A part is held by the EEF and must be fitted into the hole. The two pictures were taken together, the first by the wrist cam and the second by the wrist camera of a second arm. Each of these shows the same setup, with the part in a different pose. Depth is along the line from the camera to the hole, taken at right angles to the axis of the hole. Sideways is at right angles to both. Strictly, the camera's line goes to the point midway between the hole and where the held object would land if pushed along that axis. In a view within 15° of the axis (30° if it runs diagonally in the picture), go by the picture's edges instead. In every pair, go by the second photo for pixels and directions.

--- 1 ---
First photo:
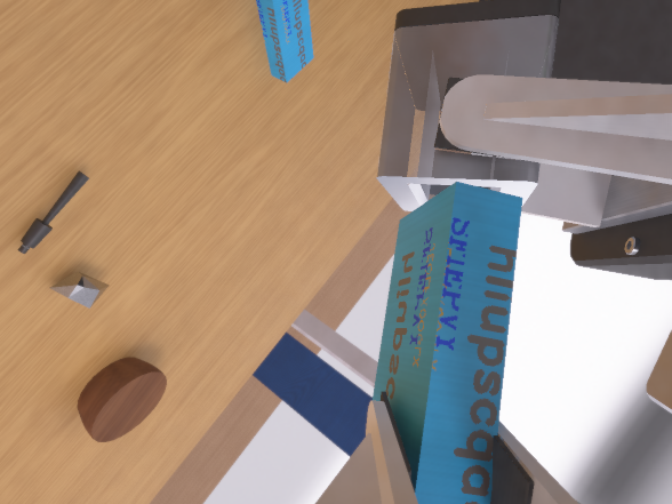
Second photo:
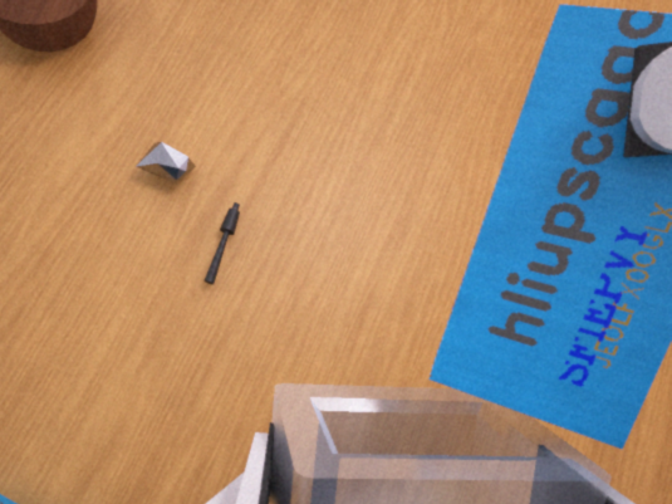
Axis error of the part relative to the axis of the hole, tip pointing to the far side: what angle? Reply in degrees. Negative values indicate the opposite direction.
-5.4
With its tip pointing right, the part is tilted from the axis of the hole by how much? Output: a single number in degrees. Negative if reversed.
-9.1
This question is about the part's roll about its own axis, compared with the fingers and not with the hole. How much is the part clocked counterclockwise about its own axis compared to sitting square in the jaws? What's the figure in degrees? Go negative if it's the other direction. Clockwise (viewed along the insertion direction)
-10.7
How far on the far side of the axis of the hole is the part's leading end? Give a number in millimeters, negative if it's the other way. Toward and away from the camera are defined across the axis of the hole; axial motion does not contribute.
+8.0
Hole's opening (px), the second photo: (418, 424)

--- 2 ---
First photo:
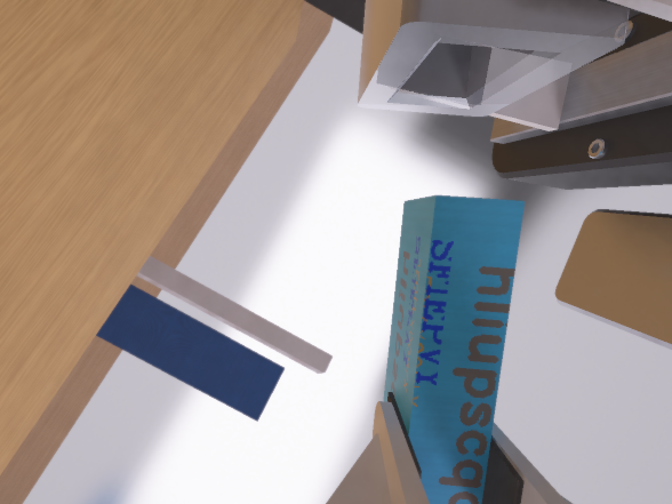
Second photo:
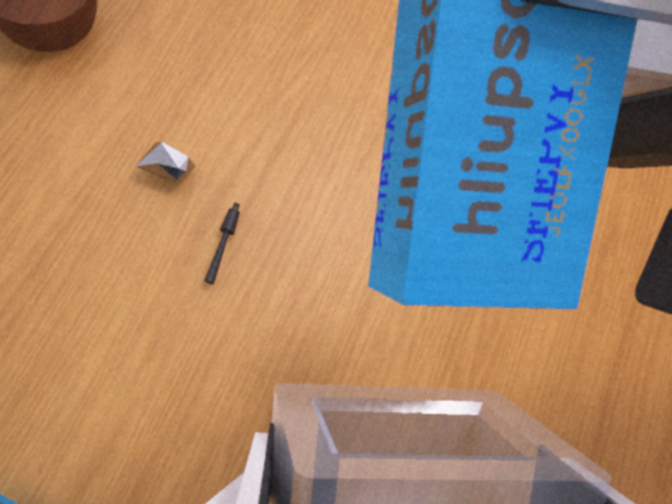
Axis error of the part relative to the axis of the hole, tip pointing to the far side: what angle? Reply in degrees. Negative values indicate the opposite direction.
-0.1
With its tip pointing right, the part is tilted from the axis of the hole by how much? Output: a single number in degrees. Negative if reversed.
+0.6
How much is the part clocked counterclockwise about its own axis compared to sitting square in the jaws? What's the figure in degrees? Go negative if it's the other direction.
0.0
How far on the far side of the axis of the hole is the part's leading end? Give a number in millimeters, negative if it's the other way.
+2.0
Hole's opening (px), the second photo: (418, 424)

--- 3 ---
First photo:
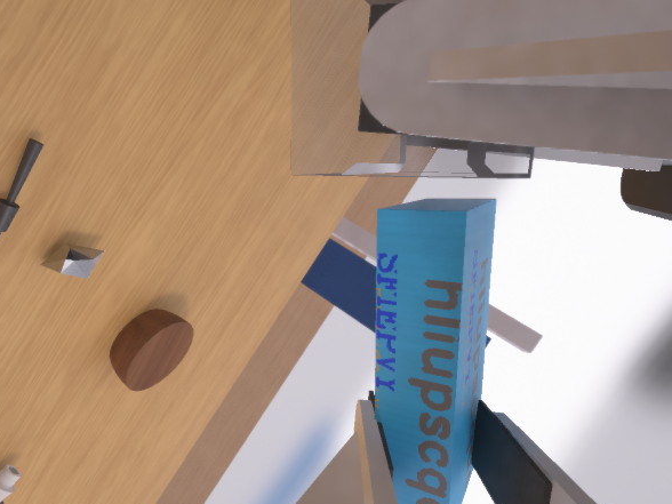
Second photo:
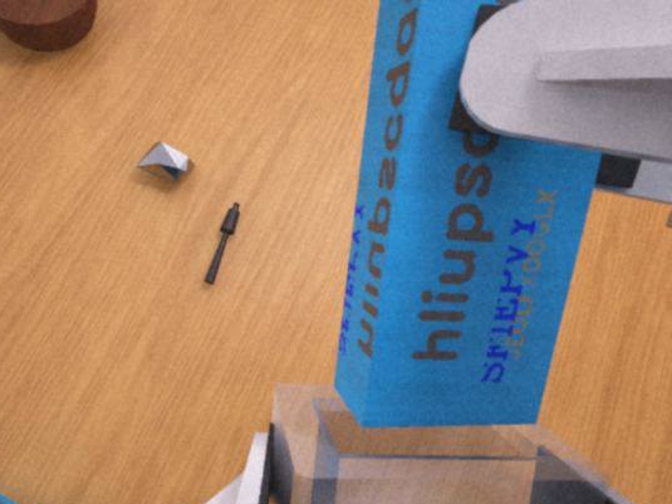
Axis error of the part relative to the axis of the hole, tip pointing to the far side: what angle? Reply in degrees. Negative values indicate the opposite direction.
+1.8
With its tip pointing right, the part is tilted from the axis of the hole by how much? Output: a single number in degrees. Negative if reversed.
-1.0
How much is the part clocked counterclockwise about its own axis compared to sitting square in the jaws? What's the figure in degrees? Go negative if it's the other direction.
+28.0
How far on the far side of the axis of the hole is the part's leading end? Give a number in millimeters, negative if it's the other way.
-2.8
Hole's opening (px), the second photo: (418, 424)
